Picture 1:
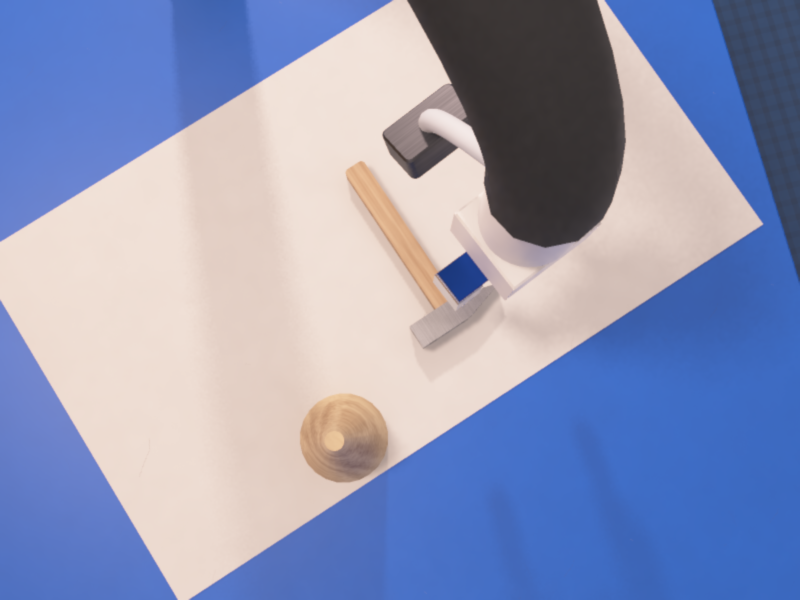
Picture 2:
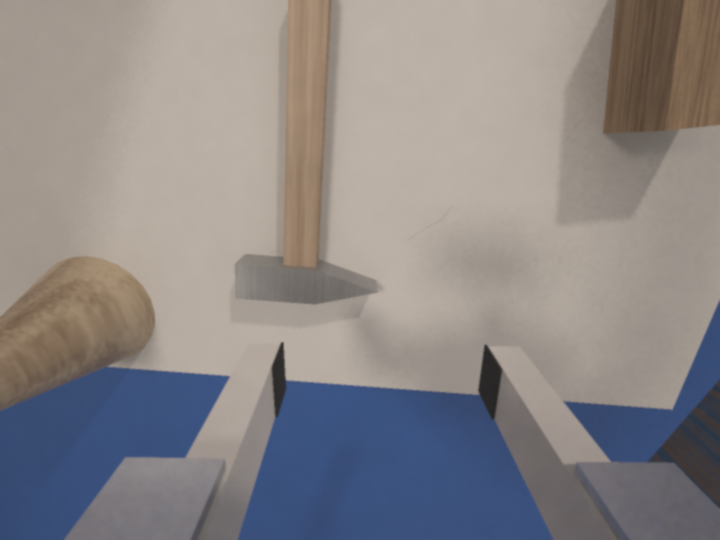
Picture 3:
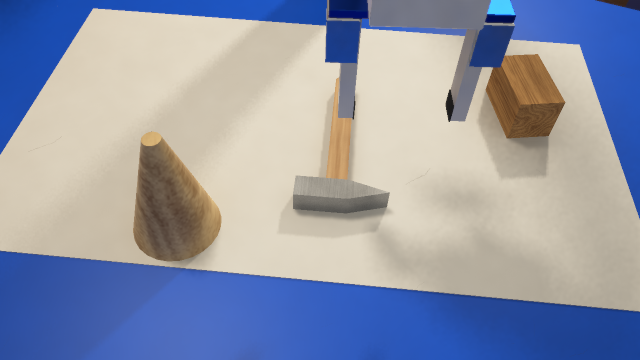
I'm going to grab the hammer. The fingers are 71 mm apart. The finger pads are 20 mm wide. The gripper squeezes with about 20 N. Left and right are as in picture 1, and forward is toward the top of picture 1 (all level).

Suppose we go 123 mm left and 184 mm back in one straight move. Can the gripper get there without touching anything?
Yes
